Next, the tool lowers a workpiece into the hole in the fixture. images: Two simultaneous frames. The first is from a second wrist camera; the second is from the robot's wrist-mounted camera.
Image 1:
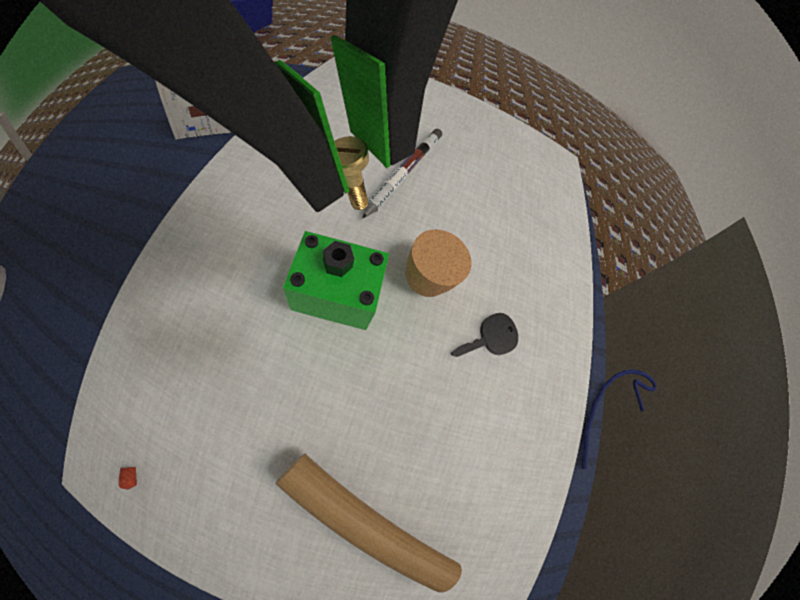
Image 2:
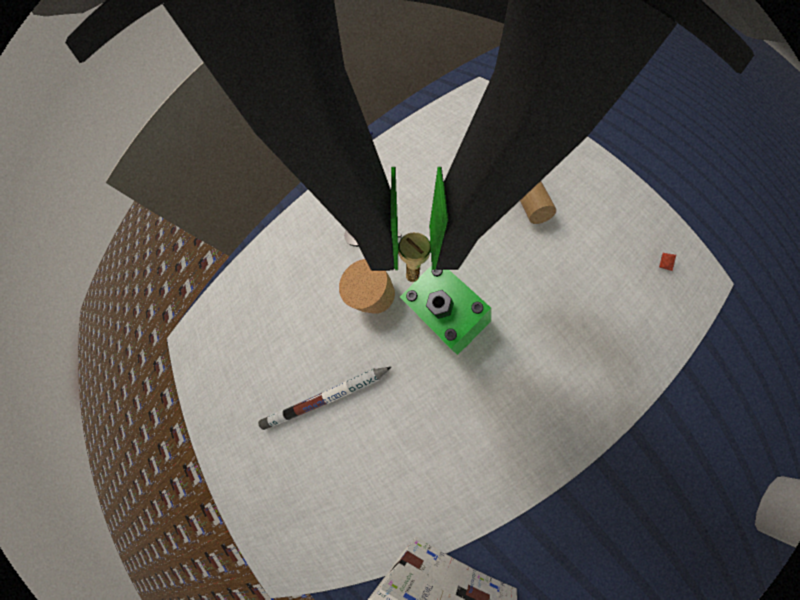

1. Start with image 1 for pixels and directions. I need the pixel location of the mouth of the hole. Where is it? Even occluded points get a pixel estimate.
(338, 253)

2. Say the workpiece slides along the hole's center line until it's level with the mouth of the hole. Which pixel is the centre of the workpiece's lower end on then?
(350, 251)

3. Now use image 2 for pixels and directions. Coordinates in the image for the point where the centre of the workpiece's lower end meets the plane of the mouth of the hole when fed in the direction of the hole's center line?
(429, 299)

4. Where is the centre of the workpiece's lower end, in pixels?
(412, 276)

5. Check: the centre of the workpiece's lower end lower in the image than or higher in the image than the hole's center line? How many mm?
higher, 2 mm

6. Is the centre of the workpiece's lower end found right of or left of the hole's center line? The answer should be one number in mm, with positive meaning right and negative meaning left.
-5

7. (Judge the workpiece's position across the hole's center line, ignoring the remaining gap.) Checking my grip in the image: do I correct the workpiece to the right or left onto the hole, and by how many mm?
Right, 5 mm

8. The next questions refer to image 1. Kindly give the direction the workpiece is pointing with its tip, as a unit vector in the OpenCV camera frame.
[0.01, 0.18, 0.98]

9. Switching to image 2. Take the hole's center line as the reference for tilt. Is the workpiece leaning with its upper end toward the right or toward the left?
Its upper end is leaning toward the right.

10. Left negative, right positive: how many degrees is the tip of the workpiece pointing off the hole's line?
-16.9°

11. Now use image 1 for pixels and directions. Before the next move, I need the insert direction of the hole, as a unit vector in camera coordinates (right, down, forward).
[-0.23, 0.33, 0.91]

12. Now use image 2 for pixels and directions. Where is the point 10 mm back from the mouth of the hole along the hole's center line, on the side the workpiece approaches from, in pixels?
(434, 296)

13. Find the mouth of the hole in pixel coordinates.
(438, 302)

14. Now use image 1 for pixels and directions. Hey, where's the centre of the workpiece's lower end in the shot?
(359, 203)

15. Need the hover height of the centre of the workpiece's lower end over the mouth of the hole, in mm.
35 mm

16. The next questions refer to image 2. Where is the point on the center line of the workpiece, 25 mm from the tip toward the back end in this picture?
(414, 250)

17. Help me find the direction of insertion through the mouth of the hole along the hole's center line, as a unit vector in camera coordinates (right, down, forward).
[0.31, 0.28, 0.91]

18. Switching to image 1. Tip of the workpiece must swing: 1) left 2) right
1

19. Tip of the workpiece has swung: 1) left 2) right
2
